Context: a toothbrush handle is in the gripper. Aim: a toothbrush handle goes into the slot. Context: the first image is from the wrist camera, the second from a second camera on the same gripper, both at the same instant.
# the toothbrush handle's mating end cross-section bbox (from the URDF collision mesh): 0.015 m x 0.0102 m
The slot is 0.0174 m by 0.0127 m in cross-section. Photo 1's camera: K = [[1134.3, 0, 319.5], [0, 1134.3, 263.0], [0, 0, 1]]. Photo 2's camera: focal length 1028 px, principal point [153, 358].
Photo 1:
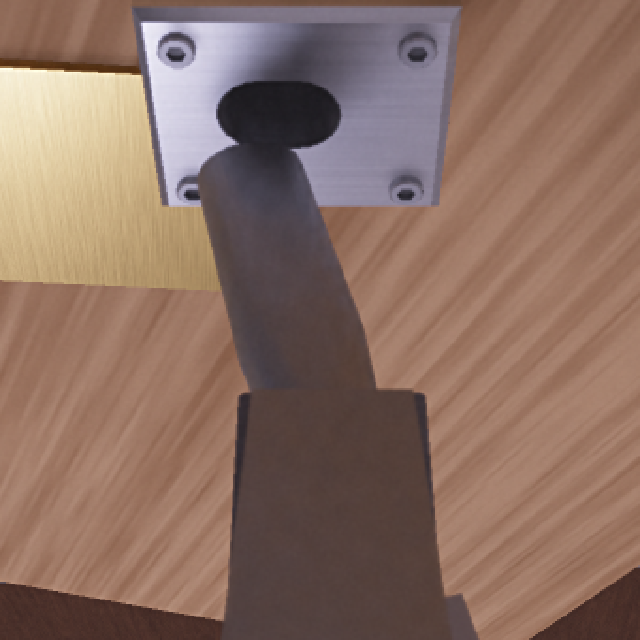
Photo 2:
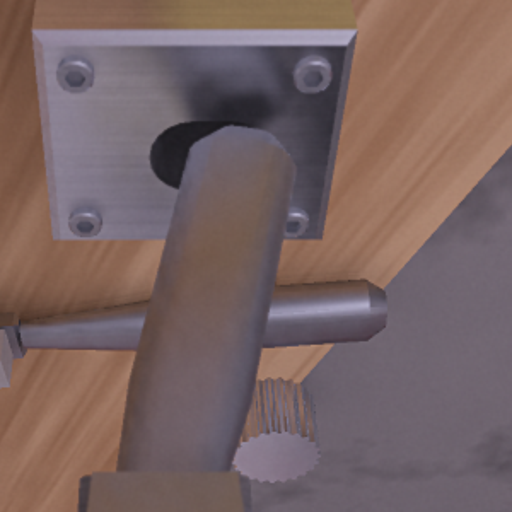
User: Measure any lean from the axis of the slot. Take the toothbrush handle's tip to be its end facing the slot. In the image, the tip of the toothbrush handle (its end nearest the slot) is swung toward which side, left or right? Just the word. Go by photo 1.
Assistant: left

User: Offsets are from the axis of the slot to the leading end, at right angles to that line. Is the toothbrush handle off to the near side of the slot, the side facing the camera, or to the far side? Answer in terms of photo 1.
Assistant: far

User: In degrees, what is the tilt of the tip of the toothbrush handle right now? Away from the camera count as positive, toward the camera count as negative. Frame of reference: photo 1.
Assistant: +12°

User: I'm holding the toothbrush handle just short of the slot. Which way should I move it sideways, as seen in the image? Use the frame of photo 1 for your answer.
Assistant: Right.

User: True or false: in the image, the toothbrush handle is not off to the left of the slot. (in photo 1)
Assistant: False

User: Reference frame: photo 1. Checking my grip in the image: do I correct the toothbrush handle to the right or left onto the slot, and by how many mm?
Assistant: Right, 4.4 mm
